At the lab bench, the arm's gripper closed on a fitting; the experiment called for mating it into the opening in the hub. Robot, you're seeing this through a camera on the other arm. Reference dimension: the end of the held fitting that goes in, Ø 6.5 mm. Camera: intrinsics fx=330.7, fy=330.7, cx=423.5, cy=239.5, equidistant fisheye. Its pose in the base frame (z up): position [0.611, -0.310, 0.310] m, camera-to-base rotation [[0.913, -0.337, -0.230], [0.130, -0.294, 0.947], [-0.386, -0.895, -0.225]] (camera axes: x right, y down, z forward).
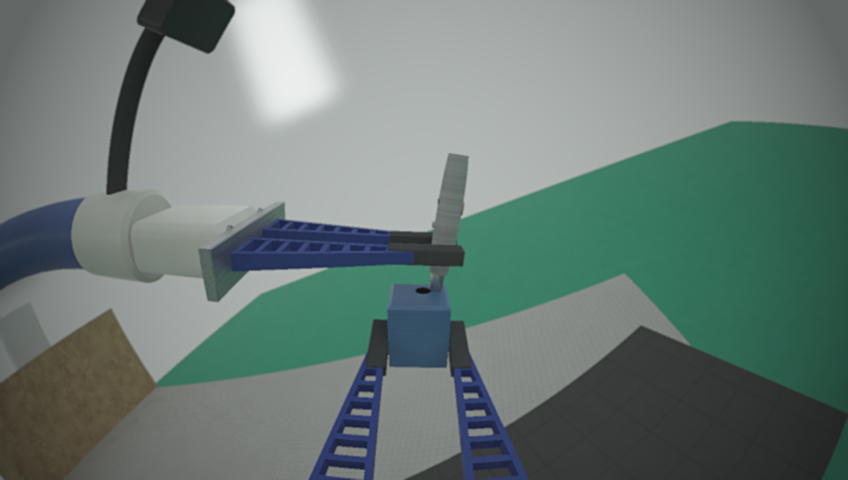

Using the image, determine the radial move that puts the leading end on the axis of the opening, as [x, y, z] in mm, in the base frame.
[-5.4, -0.3, 2.4]
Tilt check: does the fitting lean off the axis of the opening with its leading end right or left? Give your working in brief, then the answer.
Leading end at (435, 289)
50 mm back along its center line: (453, 184)
If it were straight, that would be at (439, 183)
The difference has a component of 14.6 px right
At about 2.29 px/mm, that's 14.6 / 2.29 = 6.4 mm
Its back end leans asin(6.4 / 50) = 7° that way, so its leading end points left
=> Left
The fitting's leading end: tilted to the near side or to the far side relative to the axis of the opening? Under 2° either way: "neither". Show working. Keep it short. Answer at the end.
If it were straight, the fitting would be seen about 64° from end-on
It's seen about 67° from end-on
Its back end leans 67 - 64 = 3° to the far side, so its leading end points to the near side
=> Near side
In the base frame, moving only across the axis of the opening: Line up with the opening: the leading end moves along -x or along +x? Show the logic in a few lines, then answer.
Move right ≈ -5.9 mm, along [0.91, 0.10, -0.41]
Move to the far side ≈ 0.3 mm, along [-0.09, 0.99, 0.04]
x: -5.9 × 0.91 + 0.3 × -0.09 = -5.4 mm
=> -x
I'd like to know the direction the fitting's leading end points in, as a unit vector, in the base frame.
[-0.52, -0.06, -0.85]
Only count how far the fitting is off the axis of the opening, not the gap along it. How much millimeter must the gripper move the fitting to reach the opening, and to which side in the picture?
5.9 mm to the left
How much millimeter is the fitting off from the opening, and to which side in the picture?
5.9 mm to the right
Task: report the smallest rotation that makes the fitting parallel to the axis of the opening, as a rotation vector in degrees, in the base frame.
[3, -7, -1]
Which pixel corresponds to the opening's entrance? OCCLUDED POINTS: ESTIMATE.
(423, 290)
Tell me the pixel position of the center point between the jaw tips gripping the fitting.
(458, 248)
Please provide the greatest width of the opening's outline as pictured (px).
15 px
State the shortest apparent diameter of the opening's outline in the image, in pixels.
7 px
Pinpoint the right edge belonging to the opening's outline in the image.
(430, 290)
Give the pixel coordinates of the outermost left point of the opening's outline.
(415, 290)
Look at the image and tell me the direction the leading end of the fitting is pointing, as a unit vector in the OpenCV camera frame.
[-0.15, 0.96, 0.25]
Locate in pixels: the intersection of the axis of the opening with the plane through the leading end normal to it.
(423, 288)
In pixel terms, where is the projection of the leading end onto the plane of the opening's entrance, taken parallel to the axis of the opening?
(435, 291)
